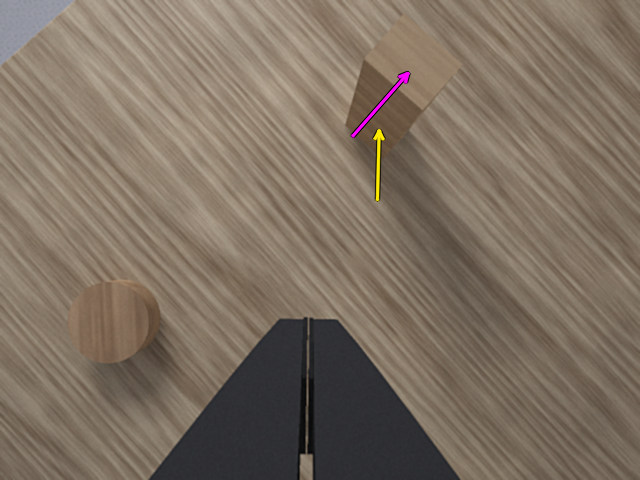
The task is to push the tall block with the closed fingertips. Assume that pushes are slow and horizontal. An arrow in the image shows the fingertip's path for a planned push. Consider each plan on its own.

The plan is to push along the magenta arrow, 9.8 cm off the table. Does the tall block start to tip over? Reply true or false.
true

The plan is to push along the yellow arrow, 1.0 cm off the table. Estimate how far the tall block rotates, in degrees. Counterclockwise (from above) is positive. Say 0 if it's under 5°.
18
